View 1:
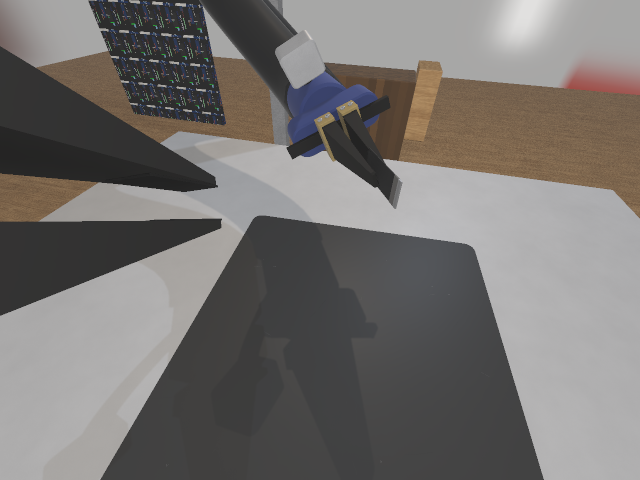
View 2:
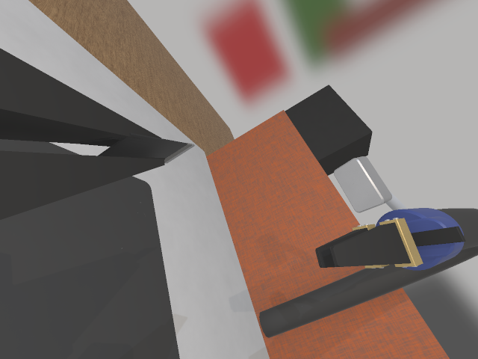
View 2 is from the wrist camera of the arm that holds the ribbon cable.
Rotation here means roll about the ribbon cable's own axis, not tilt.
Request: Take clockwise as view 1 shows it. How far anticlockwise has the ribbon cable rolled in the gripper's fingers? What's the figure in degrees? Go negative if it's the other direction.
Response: -23.3
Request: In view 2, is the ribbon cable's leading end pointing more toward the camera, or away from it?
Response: away
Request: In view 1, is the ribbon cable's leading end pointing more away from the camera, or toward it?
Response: toward
